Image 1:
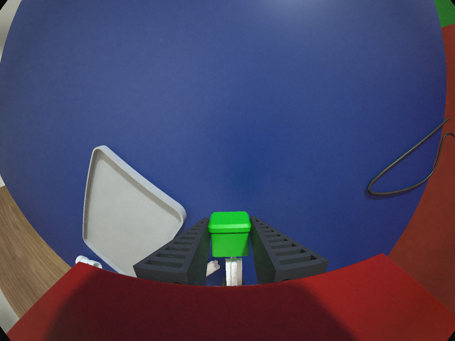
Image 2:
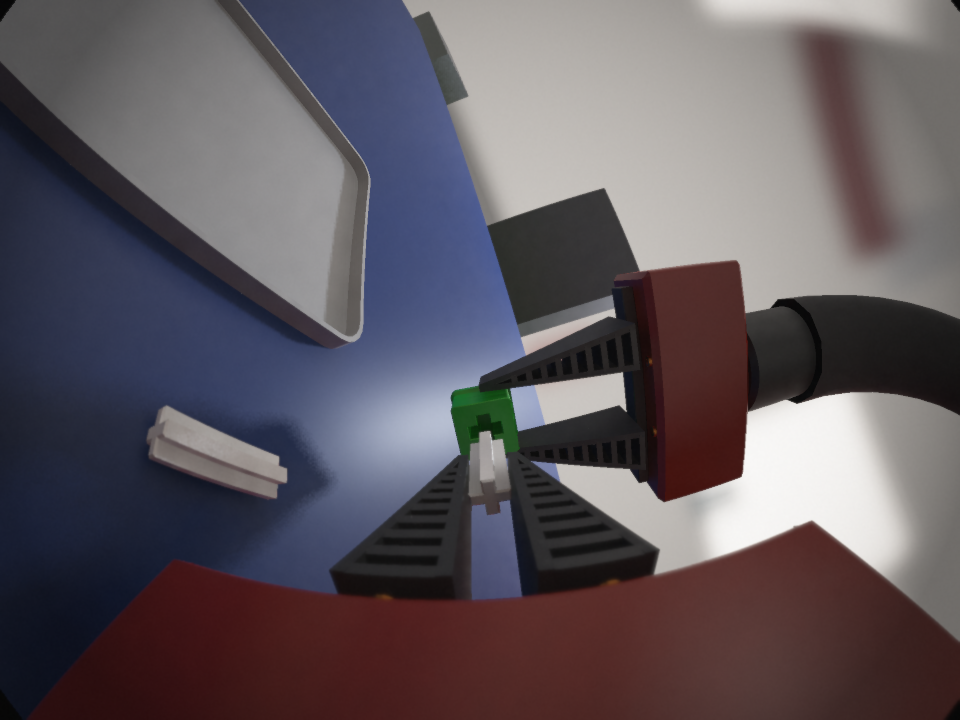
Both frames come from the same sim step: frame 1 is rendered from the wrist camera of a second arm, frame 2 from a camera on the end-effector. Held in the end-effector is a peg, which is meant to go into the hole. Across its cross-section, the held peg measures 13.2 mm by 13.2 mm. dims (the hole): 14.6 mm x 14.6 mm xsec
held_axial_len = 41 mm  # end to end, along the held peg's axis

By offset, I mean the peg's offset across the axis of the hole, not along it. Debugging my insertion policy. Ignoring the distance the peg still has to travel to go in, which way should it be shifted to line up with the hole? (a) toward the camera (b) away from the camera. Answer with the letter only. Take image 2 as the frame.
a
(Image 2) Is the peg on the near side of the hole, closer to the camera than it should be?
No
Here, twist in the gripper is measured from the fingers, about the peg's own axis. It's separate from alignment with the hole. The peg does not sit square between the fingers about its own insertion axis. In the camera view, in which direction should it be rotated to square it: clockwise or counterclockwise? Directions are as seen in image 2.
Clockwise
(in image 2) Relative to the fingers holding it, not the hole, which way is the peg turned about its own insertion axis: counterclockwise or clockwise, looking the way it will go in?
Counterclockwise
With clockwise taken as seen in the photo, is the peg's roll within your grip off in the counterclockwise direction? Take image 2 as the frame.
Yes
